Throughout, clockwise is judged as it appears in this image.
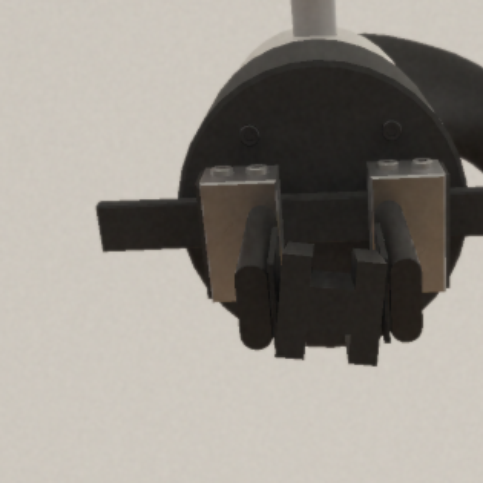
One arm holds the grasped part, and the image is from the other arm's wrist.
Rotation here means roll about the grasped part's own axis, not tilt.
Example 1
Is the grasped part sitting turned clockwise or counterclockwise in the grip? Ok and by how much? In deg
Clockwise, 8°
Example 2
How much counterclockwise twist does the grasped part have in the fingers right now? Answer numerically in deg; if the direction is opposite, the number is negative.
-8
